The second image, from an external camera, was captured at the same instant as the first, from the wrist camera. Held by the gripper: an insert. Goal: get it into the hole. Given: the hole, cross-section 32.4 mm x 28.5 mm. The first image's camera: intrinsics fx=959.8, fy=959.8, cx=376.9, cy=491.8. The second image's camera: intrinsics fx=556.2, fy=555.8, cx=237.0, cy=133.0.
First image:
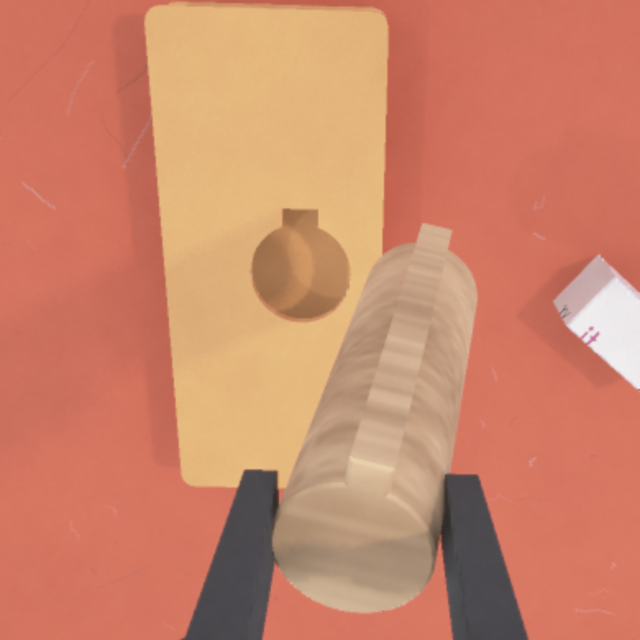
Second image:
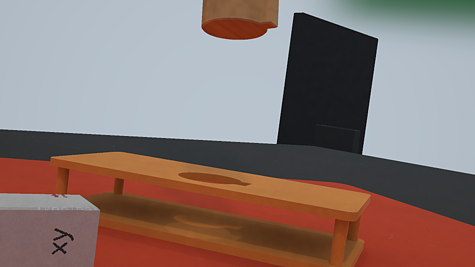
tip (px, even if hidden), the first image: (420, 295)
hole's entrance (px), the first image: (300, 274)
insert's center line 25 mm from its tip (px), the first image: (406, 348)
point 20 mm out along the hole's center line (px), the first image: (295, 295)
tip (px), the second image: (234, 30)
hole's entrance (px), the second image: (209, 178)
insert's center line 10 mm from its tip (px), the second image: (235, 4)
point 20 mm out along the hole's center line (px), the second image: (215, 133)
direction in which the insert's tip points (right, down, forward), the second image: [-0.05, 0.99, -0.13]
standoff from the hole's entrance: 61.6 mm
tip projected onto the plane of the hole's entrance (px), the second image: (213, 190)
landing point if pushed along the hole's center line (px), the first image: (411, 228)

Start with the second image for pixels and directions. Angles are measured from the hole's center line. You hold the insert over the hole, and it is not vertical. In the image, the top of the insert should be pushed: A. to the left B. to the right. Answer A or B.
B

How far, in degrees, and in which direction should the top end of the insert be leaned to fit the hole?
4.2° to the right

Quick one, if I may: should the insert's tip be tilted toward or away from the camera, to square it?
Away

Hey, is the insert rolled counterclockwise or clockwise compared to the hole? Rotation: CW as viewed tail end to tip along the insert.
clockwise

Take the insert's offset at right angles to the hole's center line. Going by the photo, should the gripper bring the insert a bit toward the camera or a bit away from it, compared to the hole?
A bit away from the camera, 33.6 mm.

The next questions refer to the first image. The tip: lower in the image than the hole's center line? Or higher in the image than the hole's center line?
higher

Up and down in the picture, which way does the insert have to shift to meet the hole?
Down

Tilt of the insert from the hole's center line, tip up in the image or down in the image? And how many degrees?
7.5 degrees up

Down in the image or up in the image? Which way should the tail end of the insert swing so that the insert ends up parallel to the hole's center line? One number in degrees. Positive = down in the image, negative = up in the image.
-7.5

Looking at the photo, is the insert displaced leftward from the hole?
No

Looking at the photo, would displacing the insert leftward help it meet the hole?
Yes
